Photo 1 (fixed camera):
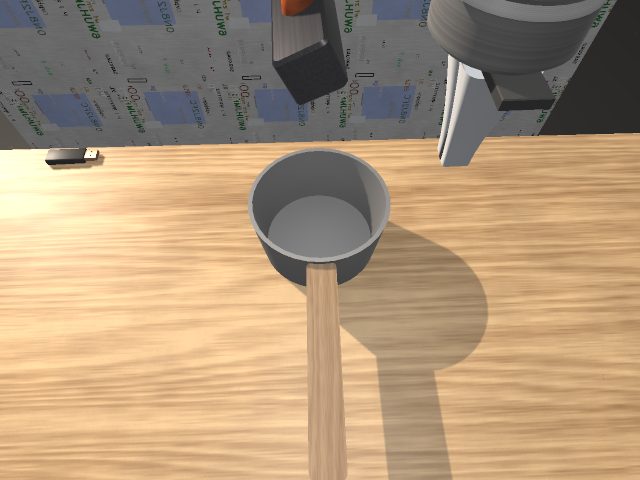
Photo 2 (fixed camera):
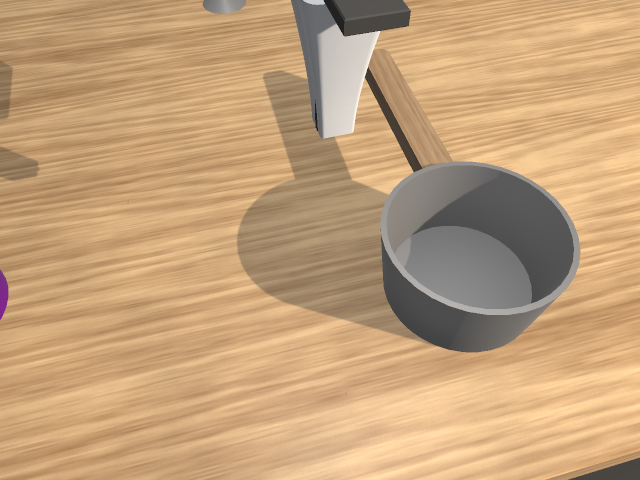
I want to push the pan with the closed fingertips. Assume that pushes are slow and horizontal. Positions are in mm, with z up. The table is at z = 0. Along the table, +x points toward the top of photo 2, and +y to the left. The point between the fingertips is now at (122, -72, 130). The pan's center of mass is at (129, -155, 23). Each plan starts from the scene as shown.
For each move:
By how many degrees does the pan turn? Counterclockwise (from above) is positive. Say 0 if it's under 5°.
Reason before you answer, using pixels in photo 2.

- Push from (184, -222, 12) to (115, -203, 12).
Center of mass: (458, 248)
Path: (535, 197) to (531, 275)
Looking along the push, its line passes 49 mm left of the center of mass.
Pushing on the left turns it clockwise.
Answer: -36

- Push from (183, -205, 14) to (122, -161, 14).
Center of mass: (458, 248)
Path: (512, 197) to (466, 266)
Looking along the push, its line passes 9 mm left of the center of mass.
Pushing on the left turns it clockwise.
Answer: -25

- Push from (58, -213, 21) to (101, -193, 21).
Center of mass: (458, 248)
Path: (579, 352) to (525, 287)
Looking along the push, its line passes 23 mm right of the center of mass.
Pushing on the right turns it counterclockwise.
Answer: 8
